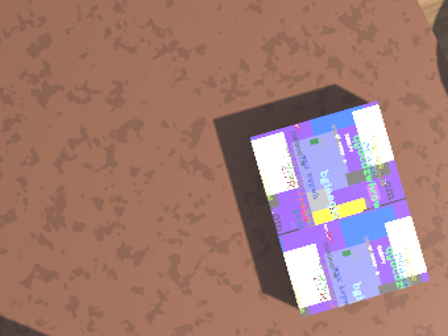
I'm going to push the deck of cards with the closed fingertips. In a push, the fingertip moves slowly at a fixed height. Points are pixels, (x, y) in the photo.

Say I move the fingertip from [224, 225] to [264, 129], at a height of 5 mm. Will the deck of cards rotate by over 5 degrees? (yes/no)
yes
